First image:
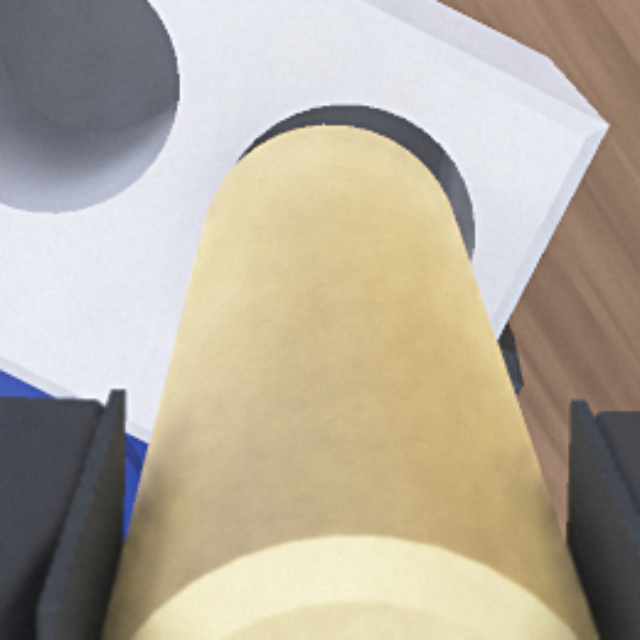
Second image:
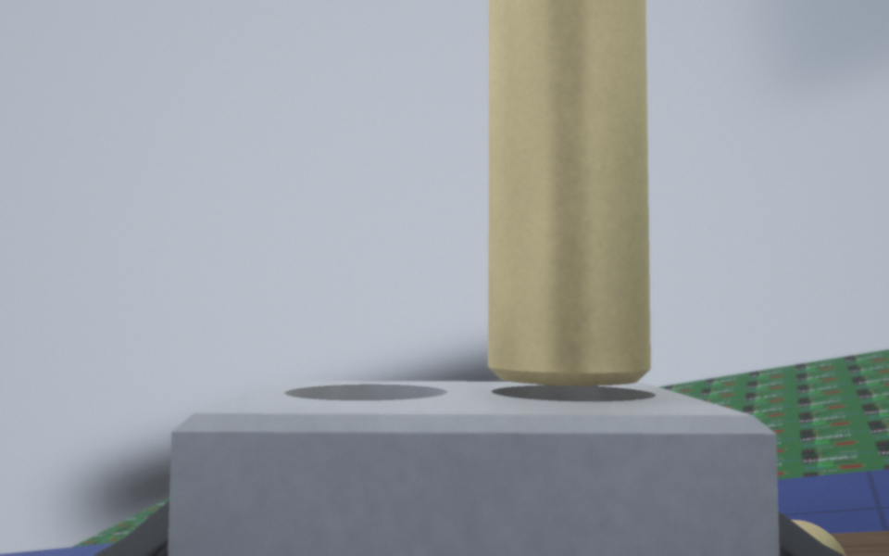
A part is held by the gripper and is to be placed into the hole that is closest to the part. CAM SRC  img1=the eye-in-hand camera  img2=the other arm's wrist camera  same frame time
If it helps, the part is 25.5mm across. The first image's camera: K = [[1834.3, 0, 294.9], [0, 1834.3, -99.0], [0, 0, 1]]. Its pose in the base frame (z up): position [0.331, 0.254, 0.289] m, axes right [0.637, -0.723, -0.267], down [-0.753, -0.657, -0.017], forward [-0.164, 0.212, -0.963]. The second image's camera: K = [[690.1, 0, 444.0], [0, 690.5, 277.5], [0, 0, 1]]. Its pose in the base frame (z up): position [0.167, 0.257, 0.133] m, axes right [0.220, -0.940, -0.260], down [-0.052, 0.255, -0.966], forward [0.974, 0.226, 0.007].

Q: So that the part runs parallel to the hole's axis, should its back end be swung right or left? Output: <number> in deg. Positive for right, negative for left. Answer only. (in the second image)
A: 0.0
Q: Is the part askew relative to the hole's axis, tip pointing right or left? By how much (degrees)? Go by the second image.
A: 0.0°
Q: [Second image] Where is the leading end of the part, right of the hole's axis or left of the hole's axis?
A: left
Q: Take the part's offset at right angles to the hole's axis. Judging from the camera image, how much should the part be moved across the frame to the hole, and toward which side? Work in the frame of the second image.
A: 1 mm toward the right
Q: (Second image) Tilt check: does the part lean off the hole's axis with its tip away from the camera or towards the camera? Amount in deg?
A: 0.0°
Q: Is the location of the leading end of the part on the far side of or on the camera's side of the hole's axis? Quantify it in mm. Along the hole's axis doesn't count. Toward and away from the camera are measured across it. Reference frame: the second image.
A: camera's side, 2 mm
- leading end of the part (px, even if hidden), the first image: (329, 248)
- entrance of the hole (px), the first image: (345, 233)
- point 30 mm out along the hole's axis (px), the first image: (352, 318)
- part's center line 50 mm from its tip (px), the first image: (337, 421)
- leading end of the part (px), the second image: (567, 379)
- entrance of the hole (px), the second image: (571, 392)
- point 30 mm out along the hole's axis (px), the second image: (570, 208)
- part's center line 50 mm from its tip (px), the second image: (566, 71)
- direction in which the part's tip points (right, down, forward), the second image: [-0.01, 1.00, -0.06]
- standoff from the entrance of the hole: 2 mm
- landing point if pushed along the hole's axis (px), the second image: (568, 393)
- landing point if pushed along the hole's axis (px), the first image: (329, 243)
